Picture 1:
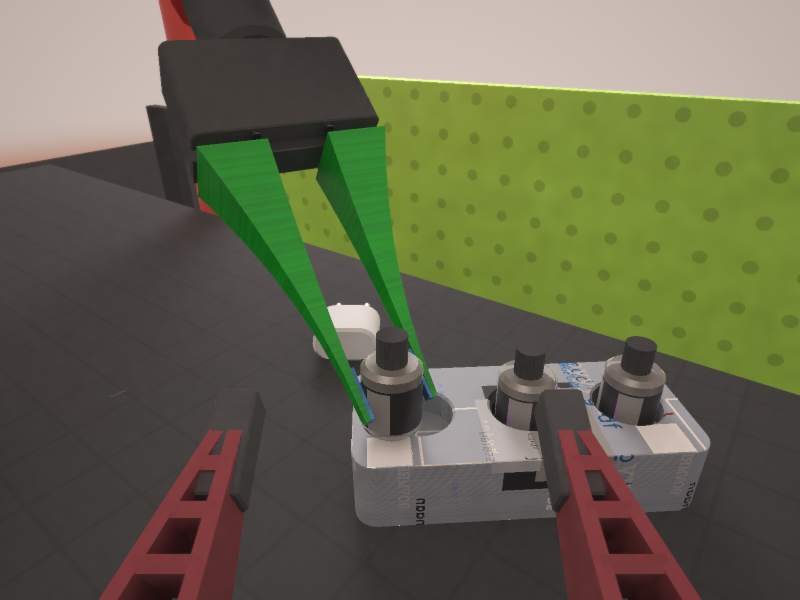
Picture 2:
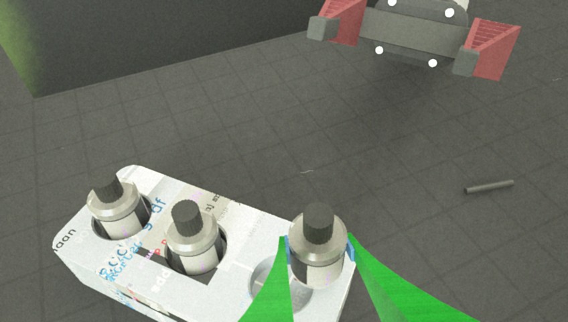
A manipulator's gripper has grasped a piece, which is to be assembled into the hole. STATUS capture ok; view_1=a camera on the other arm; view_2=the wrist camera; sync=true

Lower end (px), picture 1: (391, 424)
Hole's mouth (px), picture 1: (418, 410)
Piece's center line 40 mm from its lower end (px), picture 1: (392, 339)
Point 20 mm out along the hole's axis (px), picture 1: (418, 372)
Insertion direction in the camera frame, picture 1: [0.01, 0.89, 0.46]
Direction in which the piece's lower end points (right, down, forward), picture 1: [-0.01, 0.90, 0.44]
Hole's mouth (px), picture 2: (282, 281)
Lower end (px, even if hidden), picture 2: (316, 265)
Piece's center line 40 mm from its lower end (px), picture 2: (318, 217)
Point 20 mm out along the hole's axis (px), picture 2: (281, 260)
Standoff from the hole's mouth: 3.6 mm
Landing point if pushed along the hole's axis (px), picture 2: (315, 269)
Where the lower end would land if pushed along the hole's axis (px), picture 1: (391, 431)
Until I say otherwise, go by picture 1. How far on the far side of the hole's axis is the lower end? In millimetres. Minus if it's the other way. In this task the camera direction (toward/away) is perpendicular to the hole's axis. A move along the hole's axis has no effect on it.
-12.8
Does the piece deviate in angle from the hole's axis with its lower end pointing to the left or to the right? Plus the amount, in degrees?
Left, 1 degree
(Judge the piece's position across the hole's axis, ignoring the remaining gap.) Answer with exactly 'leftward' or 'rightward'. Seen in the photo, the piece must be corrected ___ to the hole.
rightward
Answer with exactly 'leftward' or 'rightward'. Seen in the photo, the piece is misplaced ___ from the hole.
leftward
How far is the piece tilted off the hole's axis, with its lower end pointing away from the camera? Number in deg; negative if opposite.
-2
